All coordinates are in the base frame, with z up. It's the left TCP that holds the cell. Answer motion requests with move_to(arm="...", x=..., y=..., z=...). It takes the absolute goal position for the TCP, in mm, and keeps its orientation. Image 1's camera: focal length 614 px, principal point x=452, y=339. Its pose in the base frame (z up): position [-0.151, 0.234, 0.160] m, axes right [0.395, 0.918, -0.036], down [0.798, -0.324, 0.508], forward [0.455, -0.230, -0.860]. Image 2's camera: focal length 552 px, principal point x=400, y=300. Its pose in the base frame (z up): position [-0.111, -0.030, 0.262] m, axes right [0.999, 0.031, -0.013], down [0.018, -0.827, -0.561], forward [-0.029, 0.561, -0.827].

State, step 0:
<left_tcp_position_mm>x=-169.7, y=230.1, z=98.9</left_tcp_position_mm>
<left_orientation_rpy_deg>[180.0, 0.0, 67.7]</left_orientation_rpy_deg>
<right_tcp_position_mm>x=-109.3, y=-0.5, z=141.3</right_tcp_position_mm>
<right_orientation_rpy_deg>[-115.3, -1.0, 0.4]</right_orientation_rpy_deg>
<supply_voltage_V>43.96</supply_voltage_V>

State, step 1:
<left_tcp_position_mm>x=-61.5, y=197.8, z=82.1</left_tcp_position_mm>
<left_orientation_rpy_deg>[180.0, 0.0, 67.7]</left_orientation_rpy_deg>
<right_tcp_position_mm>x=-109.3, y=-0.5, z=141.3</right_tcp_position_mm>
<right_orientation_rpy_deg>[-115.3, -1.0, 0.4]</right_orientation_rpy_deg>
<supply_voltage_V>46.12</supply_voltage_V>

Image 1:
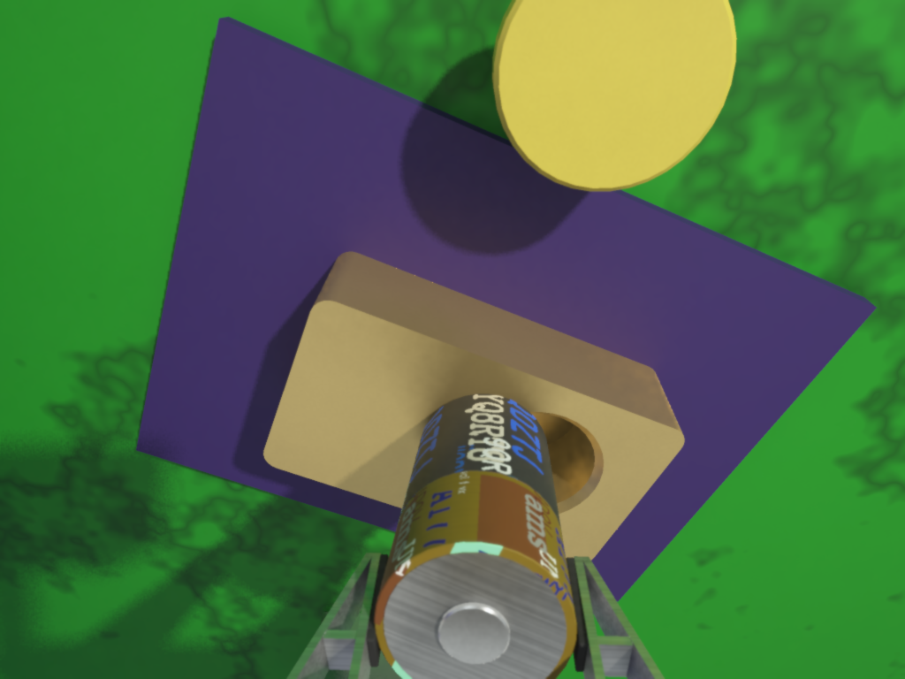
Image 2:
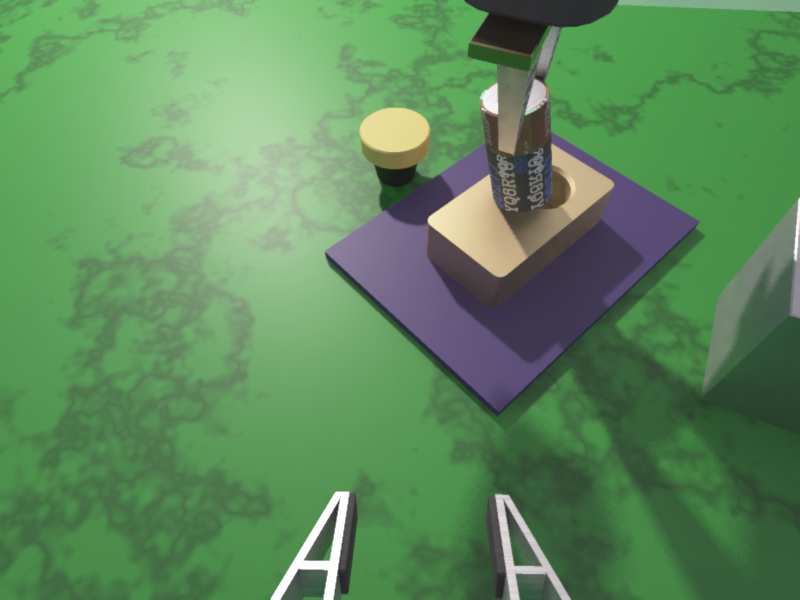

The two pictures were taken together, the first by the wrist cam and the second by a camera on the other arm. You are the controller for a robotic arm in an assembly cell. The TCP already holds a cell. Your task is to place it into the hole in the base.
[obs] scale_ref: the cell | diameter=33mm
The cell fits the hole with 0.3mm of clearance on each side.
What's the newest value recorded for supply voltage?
46.12 V
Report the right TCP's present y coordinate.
-0.5 mm
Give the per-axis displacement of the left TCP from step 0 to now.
x=108.2, y=-32.3, z=-16.8
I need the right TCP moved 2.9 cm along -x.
move_to(arm="right", x=-138.3, y=-0.5, z=141.3)
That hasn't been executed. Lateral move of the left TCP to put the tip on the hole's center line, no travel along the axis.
move_to(arm="left", x=-48.7, y=206.9, z=82.1)
